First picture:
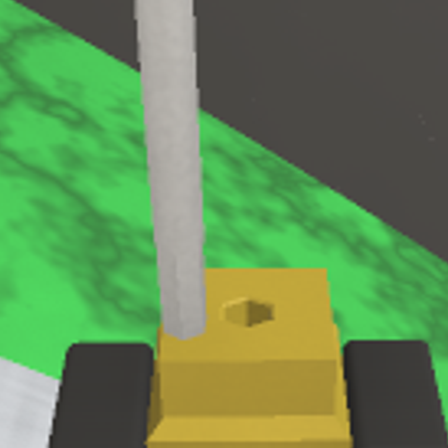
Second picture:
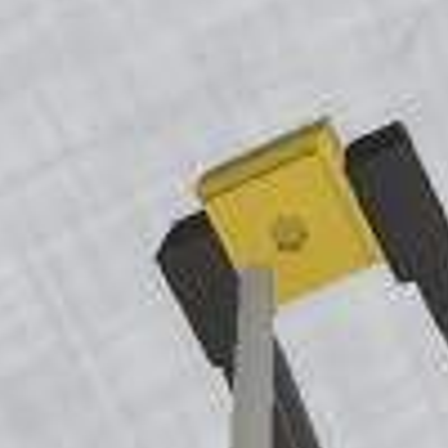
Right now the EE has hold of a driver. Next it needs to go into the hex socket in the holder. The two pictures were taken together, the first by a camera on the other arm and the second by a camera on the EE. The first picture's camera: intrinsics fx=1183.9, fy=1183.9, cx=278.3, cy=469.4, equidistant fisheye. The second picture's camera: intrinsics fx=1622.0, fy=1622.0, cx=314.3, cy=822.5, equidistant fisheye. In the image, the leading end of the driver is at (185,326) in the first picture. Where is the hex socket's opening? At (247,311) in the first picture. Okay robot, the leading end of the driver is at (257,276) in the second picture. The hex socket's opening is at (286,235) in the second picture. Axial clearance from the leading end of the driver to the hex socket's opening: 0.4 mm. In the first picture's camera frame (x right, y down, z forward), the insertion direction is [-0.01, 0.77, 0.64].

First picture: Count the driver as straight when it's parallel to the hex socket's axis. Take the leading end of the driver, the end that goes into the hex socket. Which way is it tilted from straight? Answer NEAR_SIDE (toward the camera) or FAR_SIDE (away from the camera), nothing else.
FAR_SIDE
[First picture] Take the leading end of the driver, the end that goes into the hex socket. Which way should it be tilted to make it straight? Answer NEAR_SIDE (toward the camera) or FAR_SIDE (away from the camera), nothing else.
NEAR_SIDE
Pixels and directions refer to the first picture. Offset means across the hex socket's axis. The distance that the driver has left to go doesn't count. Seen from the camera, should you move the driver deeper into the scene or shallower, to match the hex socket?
Deeper
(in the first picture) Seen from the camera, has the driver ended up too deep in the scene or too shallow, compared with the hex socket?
Too shallow
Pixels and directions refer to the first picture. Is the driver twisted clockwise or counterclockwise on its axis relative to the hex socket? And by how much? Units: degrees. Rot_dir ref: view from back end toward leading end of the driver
Can't tell exactly from this view: probably between 17° clockwise and 15° counterclockwise. A closer look or another angle would help.
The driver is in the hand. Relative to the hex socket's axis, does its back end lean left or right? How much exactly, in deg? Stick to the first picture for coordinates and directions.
Left, 1°
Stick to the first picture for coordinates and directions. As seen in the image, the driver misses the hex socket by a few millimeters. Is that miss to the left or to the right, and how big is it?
To the left, 5.8 mm
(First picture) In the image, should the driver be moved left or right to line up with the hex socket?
Right
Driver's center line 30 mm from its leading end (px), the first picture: (166,34)
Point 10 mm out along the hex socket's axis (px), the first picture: (246,217)
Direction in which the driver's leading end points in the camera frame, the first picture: [0.00, 0.66, 0.75]
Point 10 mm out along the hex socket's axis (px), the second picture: (281,251)
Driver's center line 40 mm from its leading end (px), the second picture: (251,412)
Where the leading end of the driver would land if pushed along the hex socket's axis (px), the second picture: (258,275)
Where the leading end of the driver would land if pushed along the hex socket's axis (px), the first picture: (185,330)
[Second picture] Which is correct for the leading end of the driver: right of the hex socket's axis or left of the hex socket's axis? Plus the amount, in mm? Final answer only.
Left, 3.7 mm
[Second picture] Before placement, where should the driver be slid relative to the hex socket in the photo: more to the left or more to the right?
It should be slid more to the right.
